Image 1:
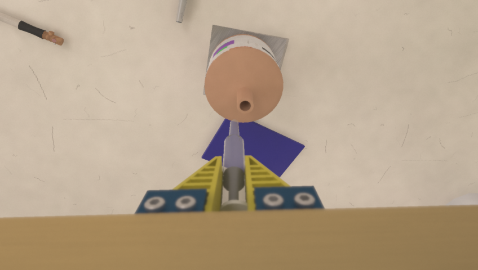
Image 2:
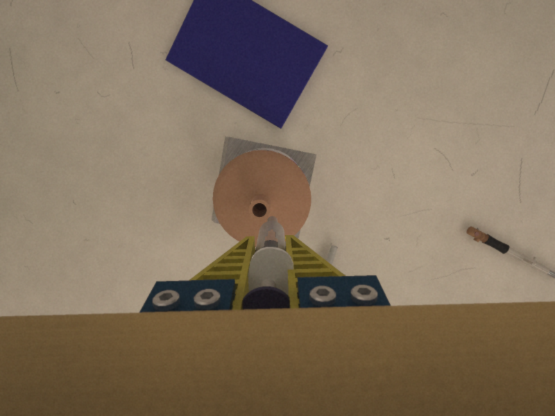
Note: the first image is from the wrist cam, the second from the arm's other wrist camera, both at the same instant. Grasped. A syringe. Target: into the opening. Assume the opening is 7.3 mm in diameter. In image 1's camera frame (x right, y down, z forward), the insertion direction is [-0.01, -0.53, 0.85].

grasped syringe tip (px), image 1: (234, 122)
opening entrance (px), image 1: (245, 105)
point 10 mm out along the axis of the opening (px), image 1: (245, 113)
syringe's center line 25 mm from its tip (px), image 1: (234, 147)
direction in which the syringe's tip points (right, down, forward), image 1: [-0.01, -0.53, 0.85]
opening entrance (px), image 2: (259, 210)
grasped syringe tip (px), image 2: (272, 221)
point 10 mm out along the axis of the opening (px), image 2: (258, 214)
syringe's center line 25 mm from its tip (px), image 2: (271, 236)
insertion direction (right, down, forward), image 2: [0.00, -0.19, 0.98]
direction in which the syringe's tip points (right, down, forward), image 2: [0.00, -0.19, 0.98]
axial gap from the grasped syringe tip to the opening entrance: 2.29 cm
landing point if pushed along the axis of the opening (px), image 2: (273, 210)
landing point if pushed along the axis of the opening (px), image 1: (234, 105)
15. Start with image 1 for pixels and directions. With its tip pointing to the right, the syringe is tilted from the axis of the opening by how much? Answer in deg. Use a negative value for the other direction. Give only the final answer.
0
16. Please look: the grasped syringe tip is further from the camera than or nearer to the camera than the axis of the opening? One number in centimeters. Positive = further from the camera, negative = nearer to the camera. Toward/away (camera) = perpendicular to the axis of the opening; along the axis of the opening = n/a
-0.05
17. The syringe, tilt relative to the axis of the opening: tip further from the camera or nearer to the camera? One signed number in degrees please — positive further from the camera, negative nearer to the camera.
0
